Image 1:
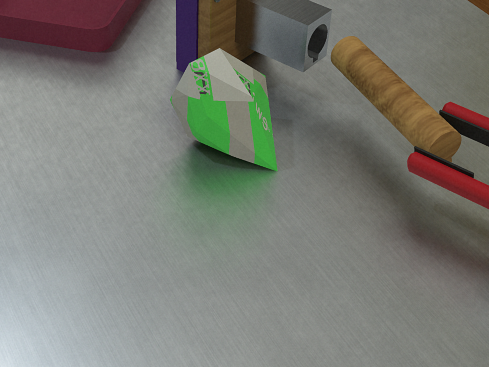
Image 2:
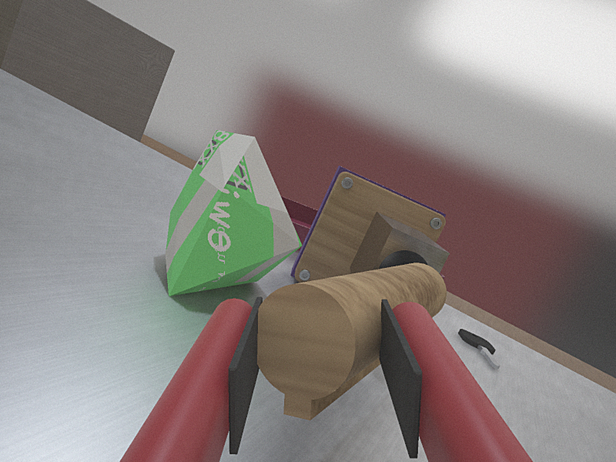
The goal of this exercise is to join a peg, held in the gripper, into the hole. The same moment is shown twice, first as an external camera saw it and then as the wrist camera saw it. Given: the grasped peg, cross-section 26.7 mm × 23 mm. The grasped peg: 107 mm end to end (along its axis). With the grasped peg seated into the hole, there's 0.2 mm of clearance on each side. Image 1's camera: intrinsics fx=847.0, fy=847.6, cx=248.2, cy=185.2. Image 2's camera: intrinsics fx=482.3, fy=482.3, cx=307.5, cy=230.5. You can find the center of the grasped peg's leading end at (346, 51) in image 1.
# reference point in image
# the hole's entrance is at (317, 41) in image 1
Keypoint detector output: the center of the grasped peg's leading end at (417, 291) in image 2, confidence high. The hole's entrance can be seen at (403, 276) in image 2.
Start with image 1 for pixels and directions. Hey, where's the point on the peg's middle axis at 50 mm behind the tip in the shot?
(388, 93)
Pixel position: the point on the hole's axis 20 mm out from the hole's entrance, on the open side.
(343, 52)
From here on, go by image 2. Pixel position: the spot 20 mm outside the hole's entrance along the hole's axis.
(412, 288)
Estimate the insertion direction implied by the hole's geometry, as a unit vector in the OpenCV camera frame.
[0.01, -0.16, 0.99]
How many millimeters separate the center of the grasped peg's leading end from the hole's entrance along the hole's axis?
20.9 mm
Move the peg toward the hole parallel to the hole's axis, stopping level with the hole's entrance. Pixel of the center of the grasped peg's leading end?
(407, 278)
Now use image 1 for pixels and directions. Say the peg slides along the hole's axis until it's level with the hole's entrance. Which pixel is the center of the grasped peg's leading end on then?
(319, 40)
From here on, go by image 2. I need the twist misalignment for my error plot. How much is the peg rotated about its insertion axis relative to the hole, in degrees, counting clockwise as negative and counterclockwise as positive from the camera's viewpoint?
23°
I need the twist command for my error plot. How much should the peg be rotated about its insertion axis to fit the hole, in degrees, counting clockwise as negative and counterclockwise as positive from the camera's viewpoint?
-23°
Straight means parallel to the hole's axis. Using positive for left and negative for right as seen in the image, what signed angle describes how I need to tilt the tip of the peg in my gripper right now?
24°
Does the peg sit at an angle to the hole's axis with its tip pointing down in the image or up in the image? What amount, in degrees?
down, 10°
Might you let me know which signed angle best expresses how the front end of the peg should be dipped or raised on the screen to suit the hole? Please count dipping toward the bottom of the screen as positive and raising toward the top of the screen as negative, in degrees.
-10°
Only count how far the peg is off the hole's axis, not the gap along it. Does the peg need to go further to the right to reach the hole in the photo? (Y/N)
N
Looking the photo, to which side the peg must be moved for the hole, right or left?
Left
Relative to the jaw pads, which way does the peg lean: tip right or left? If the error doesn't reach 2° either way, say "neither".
right
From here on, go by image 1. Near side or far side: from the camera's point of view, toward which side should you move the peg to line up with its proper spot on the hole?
Near side
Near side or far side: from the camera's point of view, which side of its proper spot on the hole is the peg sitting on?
Far side
